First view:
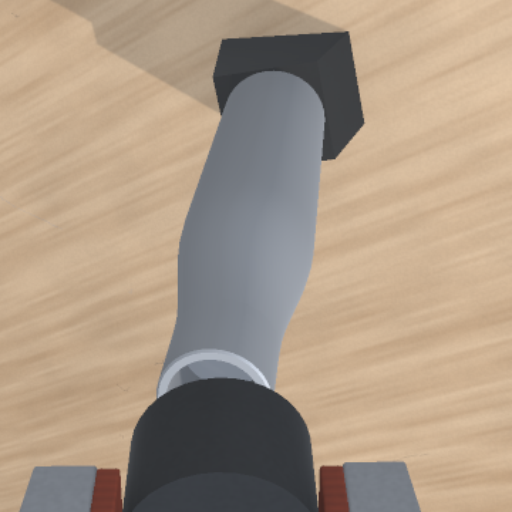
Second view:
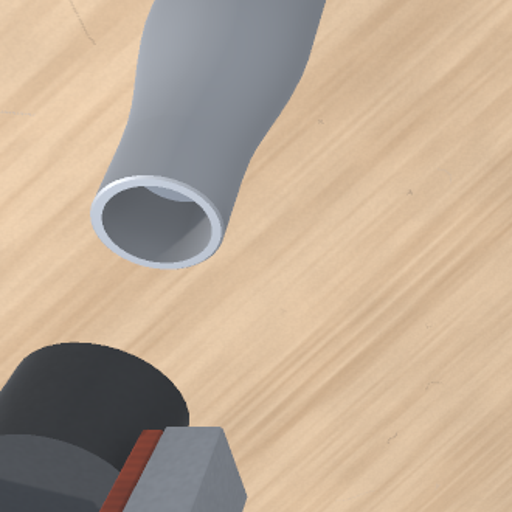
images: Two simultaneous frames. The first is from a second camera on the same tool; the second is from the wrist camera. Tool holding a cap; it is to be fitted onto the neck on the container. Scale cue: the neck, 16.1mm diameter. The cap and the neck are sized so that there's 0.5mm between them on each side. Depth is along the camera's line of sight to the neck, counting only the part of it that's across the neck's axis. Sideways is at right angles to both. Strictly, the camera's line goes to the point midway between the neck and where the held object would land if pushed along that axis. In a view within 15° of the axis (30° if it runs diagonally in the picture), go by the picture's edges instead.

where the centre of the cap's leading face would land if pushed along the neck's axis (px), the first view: (241, 343)
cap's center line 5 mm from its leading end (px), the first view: (221, 482)
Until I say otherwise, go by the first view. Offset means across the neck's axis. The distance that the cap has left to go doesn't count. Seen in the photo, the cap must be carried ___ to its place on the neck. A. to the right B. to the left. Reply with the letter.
B
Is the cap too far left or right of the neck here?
right
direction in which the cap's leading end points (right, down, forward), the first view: [-0.01, -0.37, 0.93]
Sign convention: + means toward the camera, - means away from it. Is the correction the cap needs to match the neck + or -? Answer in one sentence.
The correction is -.
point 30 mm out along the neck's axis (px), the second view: (88, 402)
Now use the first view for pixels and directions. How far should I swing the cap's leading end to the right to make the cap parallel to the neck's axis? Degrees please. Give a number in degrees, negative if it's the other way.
+7
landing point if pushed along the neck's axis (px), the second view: (148, 280)
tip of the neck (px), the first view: (213, 401)
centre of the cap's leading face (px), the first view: (221, 449)
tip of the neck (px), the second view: (157, 225)
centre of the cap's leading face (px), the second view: (102, 402)
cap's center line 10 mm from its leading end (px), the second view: (65, 466)
